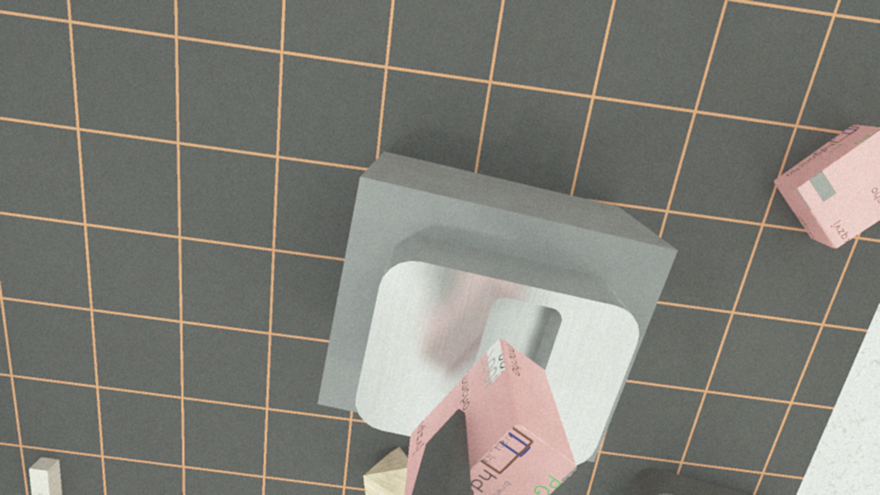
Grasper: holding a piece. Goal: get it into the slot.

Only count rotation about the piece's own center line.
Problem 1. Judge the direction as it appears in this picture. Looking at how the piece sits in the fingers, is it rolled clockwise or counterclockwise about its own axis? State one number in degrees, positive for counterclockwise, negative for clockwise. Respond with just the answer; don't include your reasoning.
0
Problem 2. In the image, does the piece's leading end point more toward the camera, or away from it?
away
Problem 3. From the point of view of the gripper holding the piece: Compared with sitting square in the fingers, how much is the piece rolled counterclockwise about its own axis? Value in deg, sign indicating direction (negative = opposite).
0
